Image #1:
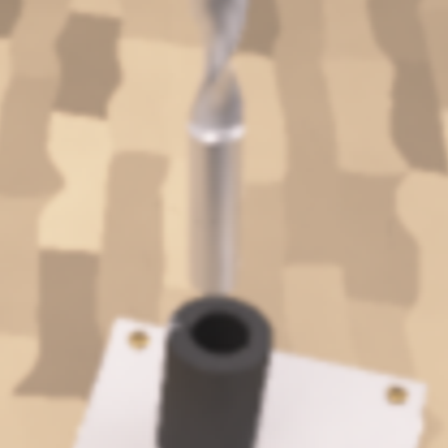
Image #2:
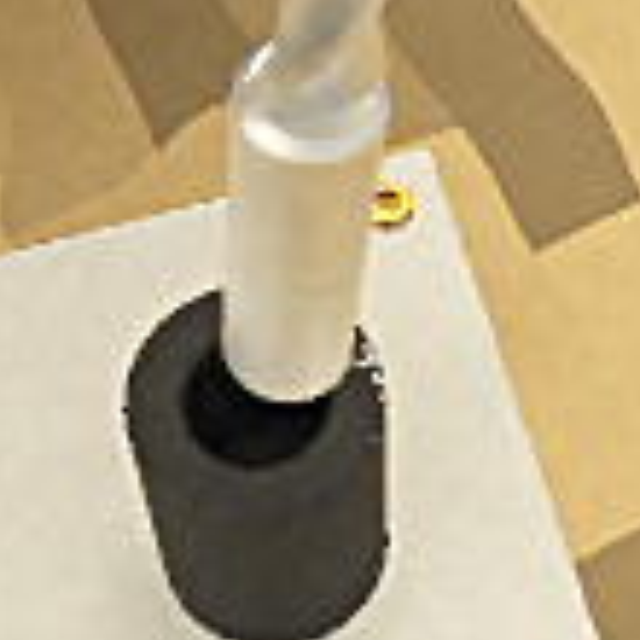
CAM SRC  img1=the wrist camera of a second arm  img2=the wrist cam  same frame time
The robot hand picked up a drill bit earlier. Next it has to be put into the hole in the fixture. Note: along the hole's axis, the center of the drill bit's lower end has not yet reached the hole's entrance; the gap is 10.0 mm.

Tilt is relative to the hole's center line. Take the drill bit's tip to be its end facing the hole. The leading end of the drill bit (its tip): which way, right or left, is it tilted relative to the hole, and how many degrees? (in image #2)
Left, 5°
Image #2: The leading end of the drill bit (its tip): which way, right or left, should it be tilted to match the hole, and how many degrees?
Right, 5°
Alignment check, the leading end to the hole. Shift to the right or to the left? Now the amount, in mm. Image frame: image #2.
left, 2.7 mm
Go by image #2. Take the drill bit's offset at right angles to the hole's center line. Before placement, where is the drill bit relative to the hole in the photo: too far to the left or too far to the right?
It's too far to the right.
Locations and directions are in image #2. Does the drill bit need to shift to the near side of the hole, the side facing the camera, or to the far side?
far
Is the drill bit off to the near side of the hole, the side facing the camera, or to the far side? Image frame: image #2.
near
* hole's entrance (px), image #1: (220, 331)
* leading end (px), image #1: (213, 282)
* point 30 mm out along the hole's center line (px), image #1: (237, 203)
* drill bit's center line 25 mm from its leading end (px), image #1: (215, 166)
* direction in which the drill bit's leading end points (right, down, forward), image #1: [0.04, 0.62, 0.79]
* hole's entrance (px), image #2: (255, 397)
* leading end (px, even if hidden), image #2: (287, 347)
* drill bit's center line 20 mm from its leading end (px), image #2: (300, 208)
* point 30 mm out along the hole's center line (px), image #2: (227, 197)
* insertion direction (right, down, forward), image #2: [-0.05, 0.44, 0.90]
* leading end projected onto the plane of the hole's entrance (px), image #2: (293, 406)
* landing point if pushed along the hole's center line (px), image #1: (208, 322)
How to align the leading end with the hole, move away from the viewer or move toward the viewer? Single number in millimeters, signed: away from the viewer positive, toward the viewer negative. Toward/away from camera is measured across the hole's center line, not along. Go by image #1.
-1.7
